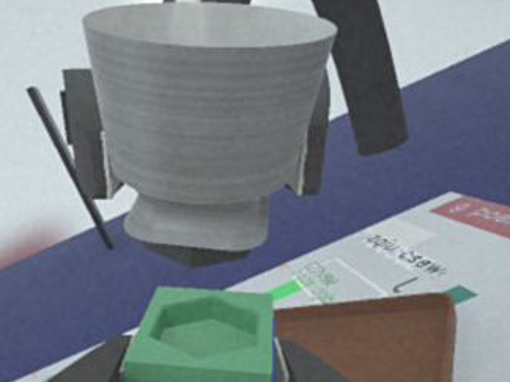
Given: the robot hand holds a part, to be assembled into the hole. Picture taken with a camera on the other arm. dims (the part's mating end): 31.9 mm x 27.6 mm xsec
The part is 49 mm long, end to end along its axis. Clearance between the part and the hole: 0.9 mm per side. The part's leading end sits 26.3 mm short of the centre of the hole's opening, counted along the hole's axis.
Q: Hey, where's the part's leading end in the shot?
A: (199, 237)
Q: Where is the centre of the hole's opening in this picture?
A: (206, 323)
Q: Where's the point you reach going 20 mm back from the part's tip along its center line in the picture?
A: (202, 164)
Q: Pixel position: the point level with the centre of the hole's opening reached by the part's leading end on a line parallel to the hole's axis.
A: (198, 321)
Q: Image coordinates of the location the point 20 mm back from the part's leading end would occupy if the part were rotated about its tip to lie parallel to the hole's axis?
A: (199, 160)
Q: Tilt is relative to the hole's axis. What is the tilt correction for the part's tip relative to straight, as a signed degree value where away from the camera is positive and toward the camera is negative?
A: -9°
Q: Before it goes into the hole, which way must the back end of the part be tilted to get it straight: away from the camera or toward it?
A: The back end must be tilted 9° away from the camera.
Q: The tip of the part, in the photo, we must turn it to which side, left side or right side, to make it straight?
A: right
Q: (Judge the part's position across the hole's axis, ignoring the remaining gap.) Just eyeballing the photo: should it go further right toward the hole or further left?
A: It should go further right.
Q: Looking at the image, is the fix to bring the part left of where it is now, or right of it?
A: The fix is to bring it right.
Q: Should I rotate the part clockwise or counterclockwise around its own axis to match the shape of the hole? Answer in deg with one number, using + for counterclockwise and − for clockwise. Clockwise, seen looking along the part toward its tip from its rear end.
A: 0
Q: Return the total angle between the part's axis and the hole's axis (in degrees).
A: 9
